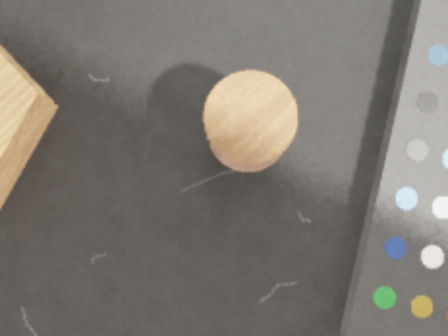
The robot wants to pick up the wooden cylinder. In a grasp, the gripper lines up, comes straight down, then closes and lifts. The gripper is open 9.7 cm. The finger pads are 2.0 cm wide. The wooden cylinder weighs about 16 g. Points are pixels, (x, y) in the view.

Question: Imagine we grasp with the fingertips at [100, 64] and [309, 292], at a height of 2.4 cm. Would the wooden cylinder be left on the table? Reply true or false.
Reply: true
